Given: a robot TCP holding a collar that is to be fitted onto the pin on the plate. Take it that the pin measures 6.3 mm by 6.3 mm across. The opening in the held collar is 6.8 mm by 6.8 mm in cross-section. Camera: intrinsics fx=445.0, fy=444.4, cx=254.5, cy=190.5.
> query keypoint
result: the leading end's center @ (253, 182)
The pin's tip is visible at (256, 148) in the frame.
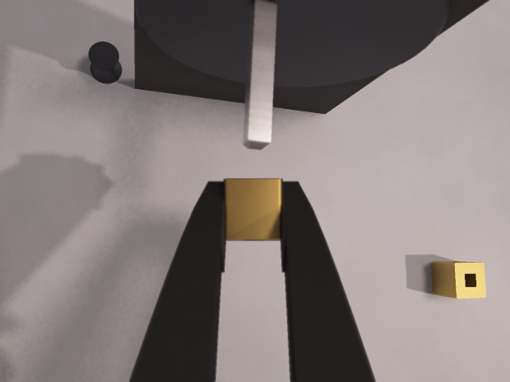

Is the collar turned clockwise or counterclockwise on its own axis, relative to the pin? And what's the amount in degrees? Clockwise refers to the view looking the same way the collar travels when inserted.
Counterclockwise, 15°

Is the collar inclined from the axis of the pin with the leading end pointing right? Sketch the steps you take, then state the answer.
Leading end at (253, 182)
10 mm back along its center line: (253, 213)
If it were straight, that would be at (251, 213)
The difference has a component of 1.5 px right
At about 3.09 px/mm, that's 1.5 / 3.09 = 0.5 mm
Its back end leans asin(0.5 / 10) = 3° that way, so its leading end points left
So: No

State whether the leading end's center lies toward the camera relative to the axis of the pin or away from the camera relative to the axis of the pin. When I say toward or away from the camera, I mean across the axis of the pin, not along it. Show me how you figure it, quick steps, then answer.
Leading end at (253, 182), pin at (256, 148)
Gap along the axis ≈ 5.7 mm
Pushed straight on, it lands at (254, 165)
Its miss has a component of 17.3 px away from the camera
Scale that way ≈ 0.69 px/mm
Offset = 17.3 / 0.69 = 25.1 mm
So: Away
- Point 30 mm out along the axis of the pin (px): (250, 258)
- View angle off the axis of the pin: 77°
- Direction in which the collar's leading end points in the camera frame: [0.00, -0.99, 0.15]
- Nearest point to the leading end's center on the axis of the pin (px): (255, 168)
